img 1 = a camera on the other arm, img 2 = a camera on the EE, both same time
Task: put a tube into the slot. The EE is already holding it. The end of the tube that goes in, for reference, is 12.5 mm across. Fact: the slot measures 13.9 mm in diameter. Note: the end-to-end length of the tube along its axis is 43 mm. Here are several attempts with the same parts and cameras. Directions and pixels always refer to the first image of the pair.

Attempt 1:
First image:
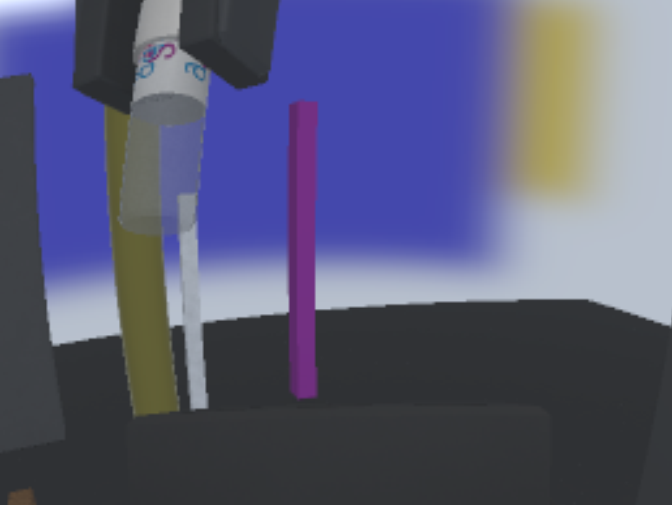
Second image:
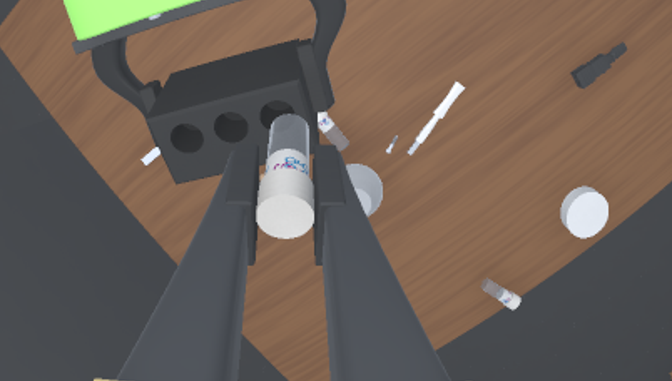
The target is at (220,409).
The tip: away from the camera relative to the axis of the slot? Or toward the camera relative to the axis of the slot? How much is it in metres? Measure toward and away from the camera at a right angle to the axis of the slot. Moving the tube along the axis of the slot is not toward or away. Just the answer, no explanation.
toward, 0.007 m
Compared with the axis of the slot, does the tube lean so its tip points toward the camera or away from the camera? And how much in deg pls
toward, 1.4°
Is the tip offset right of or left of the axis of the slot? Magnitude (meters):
left, 0.010 m
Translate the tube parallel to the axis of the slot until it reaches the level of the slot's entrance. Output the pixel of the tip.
(158,414)
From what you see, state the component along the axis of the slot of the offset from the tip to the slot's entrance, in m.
0.030 m

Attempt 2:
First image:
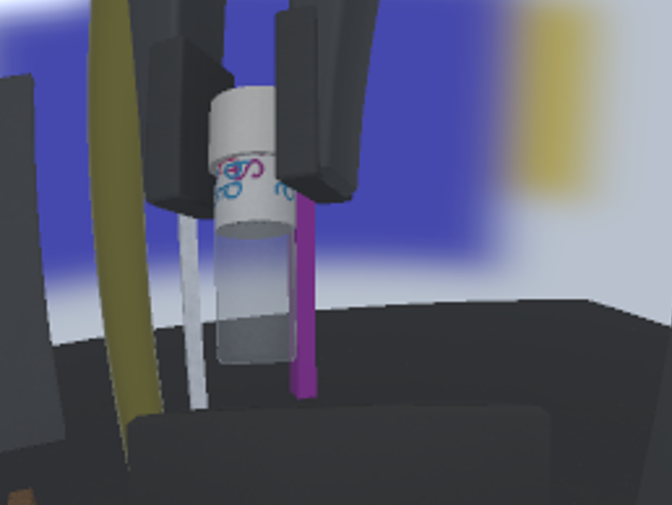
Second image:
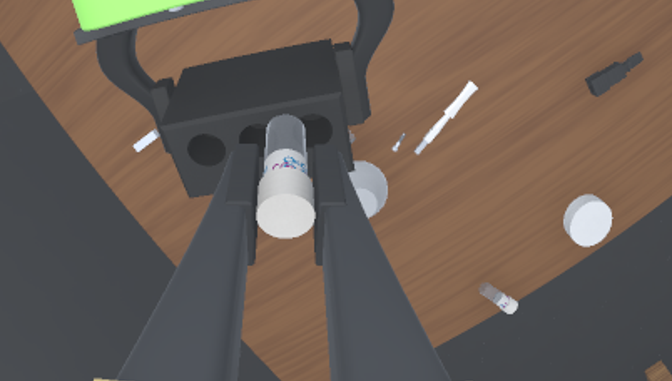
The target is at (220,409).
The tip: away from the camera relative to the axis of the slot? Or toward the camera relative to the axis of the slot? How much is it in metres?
toward, 0.009 m
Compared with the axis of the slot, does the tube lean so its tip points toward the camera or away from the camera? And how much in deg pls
away, 1.0°
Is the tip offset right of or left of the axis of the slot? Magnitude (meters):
right, 0.006 m
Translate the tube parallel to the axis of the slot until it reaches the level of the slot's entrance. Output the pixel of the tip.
(258,409)
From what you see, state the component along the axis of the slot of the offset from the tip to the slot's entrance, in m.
0.007 m

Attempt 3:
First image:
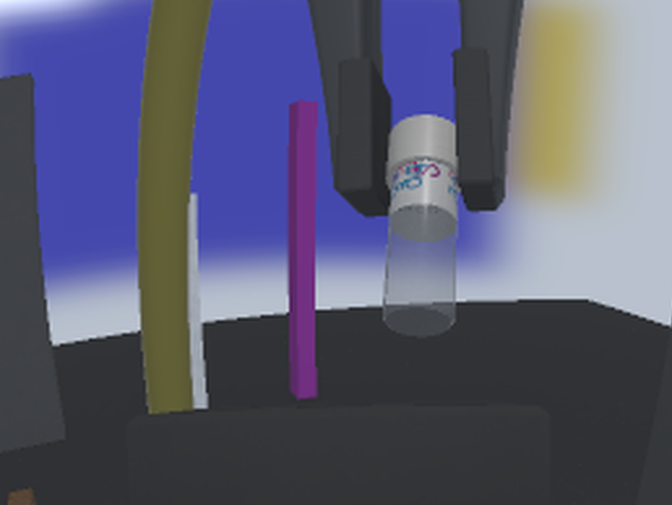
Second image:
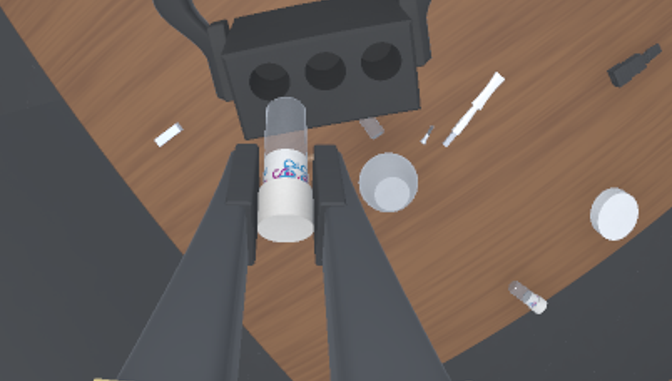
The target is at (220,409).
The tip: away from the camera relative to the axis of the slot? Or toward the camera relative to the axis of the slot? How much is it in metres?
away, 0.001 m
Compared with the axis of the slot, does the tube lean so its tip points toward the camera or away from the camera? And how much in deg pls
toward, 19.9°
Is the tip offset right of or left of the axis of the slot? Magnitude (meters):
right, 0.034 m
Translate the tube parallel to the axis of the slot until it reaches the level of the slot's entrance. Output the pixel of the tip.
(419,404)
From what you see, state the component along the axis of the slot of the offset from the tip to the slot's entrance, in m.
0.014 m
